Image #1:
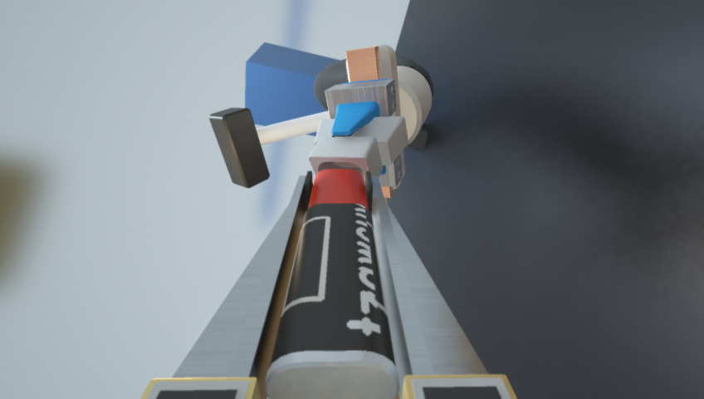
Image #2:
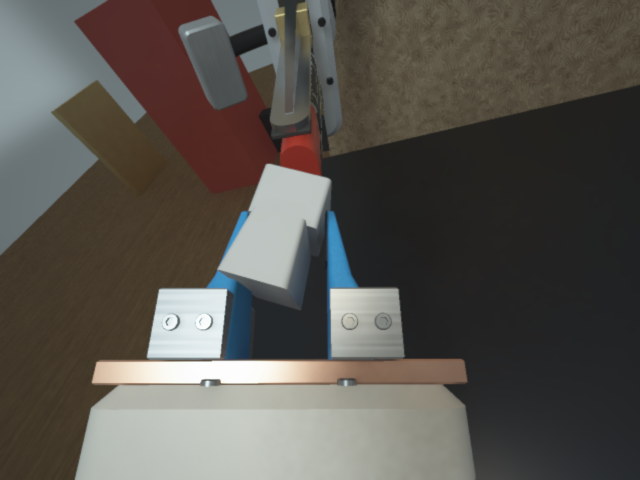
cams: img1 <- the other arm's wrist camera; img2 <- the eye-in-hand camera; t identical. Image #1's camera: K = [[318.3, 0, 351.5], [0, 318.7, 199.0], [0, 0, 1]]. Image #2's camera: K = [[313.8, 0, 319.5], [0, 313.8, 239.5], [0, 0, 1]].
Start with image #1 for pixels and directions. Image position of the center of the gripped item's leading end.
(341, 174)

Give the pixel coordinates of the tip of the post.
(339, 182)

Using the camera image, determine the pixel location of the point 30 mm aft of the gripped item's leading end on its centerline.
(359, 138)

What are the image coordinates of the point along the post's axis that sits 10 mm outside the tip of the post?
(339, 174)

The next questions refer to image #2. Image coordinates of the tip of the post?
(301, 173)

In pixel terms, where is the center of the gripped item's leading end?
(301, 193)

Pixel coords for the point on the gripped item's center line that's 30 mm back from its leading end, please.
(274, 274)

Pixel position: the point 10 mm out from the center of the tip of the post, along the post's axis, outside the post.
(301, 190)

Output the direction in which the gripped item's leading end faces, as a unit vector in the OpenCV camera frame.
[0.27, -0.91, 0.30]

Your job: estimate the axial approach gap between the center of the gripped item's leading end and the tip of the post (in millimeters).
10.8 mm

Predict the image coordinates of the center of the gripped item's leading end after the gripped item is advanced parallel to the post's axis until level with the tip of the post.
(302, 175)

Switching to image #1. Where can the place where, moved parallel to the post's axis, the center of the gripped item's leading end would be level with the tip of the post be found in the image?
(340, 182)

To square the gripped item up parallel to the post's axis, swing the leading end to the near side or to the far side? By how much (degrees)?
Near side, 23 deg

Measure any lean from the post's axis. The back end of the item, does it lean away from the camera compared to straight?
No

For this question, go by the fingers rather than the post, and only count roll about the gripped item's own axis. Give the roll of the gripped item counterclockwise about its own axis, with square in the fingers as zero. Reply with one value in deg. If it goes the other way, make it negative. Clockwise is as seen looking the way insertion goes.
0

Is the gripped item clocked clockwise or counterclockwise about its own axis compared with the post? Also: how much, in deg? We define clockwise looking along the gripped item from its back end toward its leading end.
Clockwise, 12 deg

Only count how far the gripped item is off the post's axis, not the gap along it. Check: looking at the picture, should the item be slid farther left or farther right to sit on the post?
Farther left

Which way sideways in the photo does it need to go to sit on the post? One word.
left

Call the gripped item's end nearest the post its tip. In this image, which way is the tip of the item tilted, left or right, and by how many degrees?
Left, 19 degrees
